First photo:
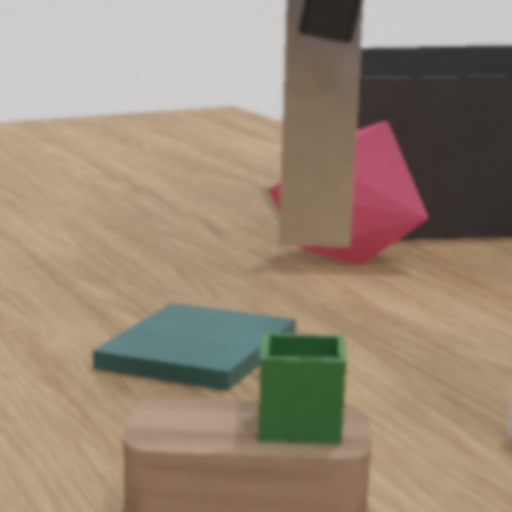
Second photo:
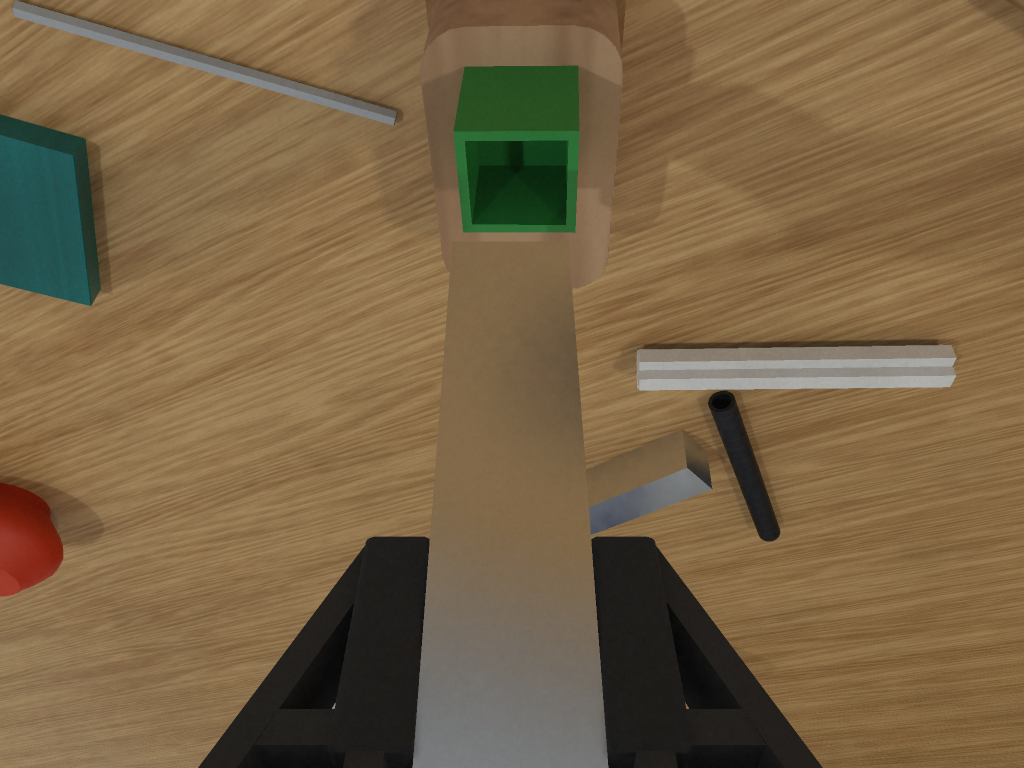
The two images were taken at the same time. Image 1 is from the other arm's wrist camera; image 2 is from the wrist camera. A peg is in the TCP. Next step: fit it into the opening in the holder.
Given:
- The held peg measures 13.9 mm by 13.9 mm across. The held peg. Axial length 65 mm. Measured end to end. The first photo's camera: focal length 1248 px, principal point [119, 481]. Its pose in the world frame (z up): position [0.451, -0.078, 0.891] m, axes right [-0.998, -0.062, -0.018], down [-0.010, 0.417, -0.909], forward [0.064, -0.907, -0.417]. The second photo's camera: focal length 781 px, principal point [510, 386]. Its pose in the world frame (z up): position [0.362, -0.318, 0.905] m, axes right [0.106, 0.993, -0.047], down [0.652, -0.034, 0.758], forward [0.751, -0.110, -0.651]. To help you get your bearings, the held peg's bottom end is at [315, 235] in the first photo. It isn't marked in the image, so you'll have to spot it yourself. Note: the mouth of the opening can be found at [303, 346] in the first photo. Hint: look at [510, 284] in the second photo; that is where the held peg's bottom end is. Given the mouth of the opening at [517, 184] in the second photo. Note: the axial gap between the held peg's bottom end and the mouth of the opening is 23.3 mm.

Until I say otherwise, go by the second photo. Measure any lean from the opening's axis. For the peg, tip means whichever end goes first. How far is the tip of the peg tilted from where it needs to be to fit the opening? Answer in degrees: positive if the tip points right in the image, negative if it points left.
-3°

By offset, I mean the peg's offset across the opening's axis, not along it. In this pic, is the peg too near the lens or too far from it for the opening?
Too near
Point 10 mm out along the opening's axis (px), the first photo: [305, 299]
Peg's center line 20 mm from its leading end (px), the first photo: [319, 134]
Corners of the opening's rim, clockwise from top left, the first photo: [269, 334], [337, 336], [339, 358], [267, 356]
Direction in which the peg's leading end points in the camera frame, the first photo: [0.03, 0.89, 0.46]
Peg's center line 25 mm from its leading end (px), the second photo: [510, 445]
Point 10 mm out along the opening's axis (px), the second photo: [514, 227]
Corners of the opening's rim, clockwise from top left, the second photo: [464, 140], [568, 140], [566, 224], [471, 224]
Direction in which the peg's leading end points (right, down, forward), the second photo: [0.00, -0.76, 0.65]
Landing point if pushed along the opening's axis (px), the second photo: [517, 177]
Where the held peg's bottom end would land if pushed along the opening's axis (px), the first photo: [309, 346]

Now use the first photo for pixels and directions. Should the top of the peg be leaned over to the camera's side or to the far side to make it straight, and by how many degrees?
To the far side, 3 degrees.
